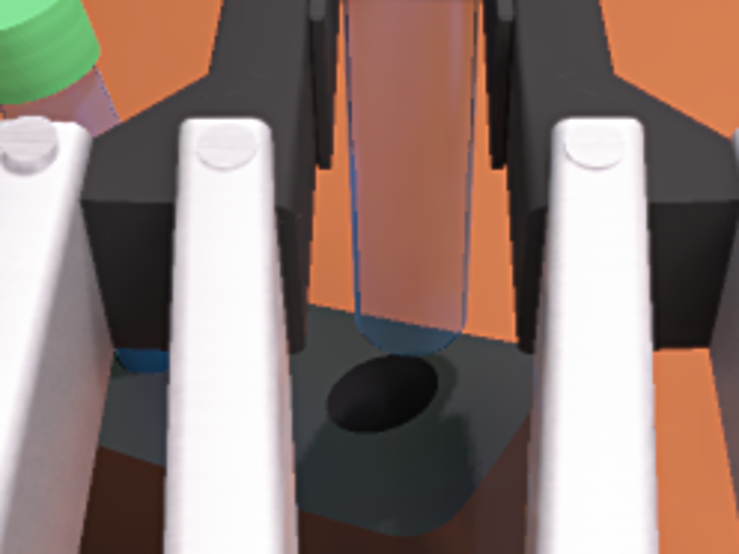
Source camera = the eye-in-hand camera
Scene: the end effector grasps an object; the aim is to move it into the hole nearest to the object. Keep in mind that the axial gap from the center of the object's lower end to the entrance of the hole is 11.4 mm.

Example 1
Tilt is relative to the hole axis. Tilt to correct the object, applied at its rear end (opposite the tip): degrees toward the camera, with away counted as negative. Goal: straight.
-18°
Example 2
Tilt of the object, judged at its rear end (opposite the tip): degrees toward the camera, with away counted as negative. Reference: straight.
18°
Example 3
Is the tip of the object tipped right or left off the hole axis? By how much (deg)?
11 degrees left
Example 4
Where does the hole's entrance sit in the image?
(382, 393)
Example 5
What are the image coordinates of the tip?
(411, 315)
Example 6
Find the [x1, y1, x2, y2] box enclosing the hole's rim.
[326, 354, 438, 433]
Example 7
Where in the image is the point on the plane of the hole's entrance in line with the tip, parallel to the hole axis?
(435, 377)
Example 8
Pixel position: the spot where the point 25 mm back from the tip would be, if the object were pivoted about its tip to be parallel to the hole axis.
(354, 164)
